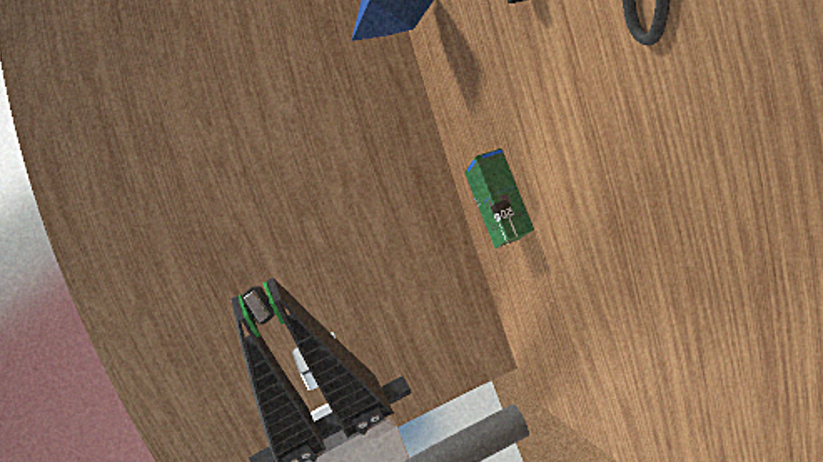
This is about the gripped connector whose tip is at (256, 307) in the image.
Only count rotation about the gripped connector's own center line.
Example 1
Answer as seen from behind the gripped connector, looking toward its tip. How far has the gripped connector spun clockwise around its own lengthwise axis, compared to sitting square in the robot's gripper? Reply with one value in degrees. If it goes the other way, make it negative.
10
